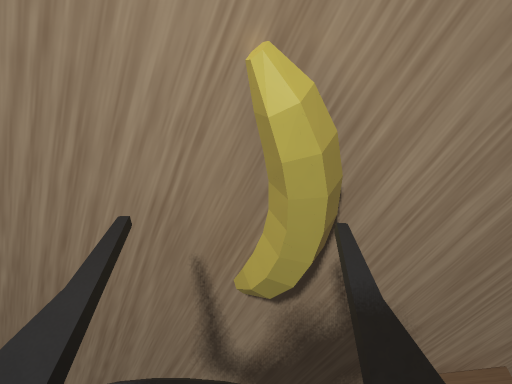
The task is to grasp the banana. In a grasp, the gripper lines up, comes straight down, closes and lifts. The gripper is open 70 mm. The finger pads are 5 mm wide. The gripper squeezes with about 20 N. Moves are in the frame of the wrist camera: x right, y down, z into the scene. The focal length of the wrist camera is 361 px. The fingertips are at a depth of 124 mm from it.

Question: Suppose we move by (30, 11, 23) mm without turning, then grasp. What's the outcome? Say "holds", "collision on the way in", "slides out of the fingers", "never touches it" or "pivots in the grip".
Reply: never touches it

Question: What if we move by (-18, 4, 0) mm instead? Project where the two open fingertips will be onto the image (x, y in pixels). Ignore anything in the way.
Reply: (77, 231) and (281, 237)

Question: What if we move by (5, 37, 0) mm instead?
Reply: (145, 328) and (350, 336)
